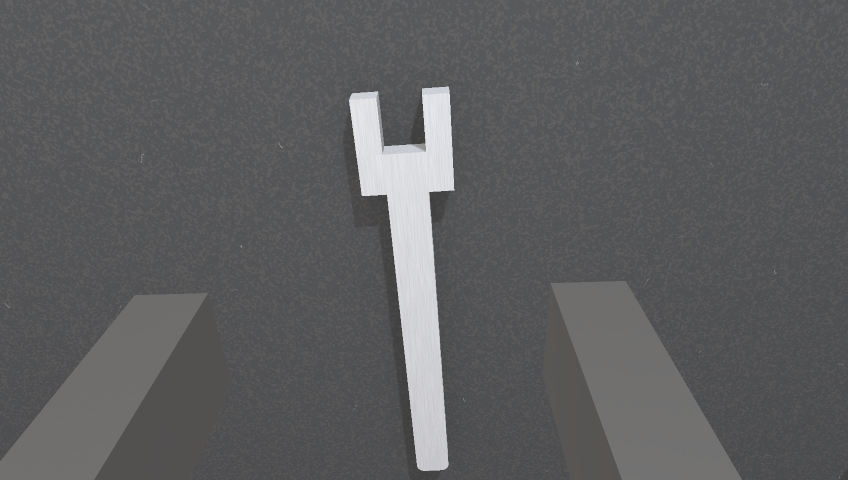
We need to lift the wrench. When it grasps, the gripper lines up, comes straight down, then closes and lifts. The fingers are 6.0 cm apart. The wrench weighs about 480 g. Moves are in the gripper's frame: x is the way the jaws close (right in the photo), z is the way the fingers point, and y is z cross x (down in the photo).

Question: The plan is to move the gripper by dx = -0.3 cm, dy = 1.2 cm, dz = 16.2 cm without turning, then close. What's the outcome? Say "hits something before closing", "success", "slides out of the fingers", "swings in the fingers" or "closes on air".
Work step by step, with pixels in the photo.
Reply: Open fingertips: [336, 131] and [468, 127]
Their height above the table: 0.5 cm
Way in: clear.
The fingers overlap it by 0.6 cm from their tips.
Width at the pads: 4.3 cm
Once gripped, the pads press on it head-on.
Weight: about 480 g
Center of mass: [418, 295], 8.7 cm horizontally from the middle of where it's gripped
That's more twist than the pads can resist.
Answer: swings in the fingers
